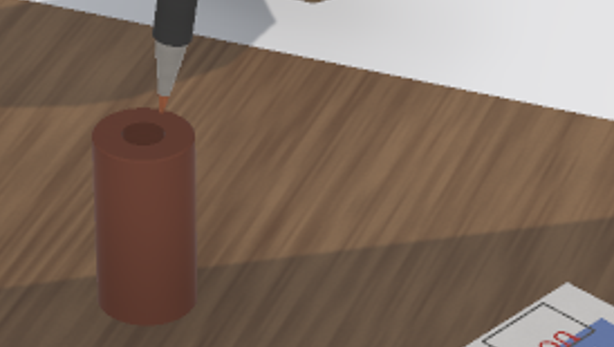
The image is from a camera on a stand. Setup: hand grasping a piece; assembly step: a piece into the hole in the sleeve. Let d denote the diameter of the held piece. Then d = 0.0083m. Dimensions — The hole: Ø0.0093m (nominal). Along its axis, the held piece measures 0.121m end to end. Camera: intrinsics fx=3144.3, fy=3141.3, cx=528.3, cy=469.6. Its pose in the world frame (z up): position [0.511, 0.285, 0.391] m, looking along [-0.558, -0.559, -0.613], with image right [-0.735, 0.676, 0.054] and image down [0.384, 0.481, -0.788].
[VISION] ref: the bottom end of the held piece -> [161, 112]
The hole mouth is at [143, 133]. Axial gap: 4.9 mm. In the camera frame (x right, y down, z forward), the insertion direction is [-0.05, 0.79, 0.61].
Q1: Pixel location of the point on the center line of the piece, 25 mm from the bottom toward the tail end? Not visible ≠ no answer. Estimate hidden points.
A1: [176, 8]
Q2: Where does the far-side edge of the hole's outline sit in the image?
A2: [143, 122]
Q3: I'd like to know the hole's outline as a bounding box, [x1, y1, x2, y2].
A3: [121, 122, 165, 145]
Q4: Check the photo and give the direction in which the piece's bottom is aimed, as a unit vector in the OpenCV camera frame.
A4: [-0.19, 0.79, 0.59]
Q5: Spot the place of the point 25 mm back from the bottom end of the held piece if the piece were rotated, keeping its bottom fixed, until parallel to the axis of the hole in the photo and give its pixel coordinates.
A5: [159, 7]
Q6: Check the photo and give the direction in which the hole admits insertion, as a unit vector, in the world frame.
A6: [0.00, 0.00, -1.00]
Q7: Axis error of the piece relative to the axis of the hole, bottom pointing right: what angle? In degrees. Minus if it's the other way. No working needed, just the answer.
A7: -8
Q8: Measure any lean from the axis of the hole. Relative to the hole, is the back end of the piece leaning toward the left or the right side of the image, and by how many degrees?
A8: Toward the right side, 8 degrees
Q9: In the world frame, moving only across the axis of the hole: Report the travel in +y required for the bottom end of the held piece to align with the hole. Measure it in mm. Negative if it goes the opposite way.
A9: -1.7
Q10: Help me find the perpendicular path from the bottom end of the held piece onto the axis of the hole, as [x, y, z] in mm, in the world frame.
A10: [3.6, -1.7, 0.0]
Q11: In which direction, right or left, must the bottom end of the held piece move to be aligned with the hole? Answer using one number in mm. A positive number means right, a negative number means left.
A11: -3.9
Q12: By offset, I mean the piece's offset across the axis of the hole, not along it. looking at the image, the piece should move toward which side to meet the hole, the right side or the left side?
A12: the left side
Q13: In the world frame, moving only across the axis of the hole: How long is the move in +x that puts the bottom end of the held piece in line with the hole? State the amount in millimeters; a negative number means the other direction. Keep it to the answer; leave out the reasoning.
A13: 3.6
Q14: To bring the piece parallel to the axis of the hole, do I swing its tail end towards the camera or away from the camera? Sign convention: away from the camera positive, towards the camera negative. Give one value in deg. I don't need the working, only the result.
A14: 0
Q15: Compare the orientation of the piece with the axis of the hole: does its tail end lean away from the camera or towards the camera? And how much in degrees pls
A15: 0°
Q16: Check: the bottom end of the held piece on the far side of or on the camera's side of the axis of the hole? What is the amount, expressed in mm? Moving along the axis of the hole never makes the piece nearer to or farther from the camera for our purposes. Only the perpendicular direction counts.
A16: far side, 0.7 mm
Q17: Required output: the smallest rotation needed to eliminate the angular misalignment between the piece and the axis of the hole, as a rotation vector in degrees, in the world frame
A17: [4, 6, 0]
